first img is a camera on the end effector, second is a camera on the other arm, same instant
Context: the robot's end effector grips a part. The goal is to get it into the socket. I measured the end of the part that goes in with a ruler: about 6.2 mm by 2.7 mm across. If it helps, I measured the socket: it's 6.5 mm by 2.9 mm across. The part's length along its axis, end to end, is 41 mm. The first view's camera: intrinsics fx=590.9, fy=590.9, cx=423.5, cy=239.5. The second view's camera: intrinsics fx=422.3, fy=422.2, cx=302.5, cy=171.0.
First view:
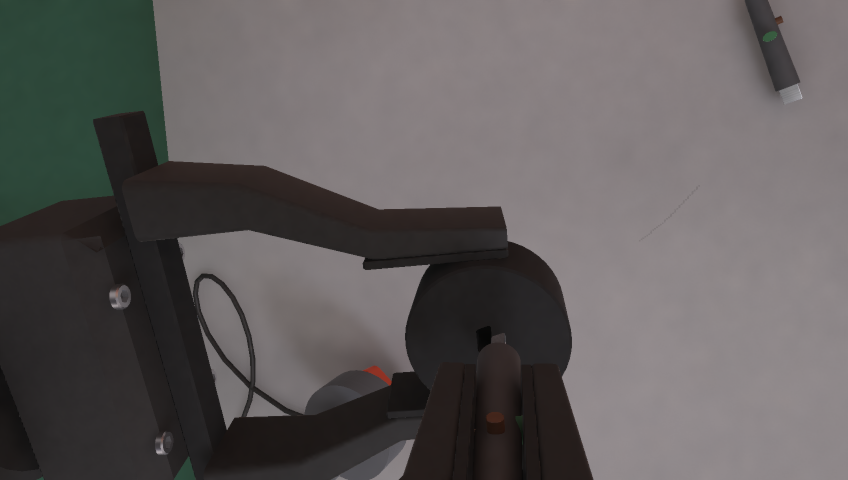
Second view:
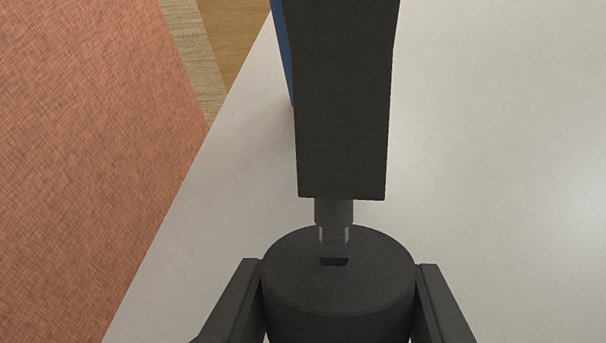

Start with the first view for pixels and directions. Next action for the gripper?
Move the part 2.8 mm to the left. Then slide it straight in.
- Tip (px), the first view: (498, 347)
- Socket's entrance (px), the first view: (484, 340)
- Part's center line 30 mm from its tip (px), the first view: (497, 452)
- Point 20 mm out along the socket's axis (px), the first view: (480, 400)
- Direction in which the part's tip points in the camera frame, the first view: [0.12, -0.33, 0.94]
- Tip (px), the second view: (333, 242)
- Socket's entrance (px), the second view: (333, 261)
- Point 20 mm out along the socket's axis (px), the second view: (333, 175)
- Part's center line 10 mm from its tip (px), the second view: (333, 201)
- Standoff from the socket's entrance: 2.8 mm
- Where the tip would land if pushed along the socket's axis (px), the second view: (333, 254)
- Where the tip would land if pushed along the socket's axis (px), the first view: (499, 339)
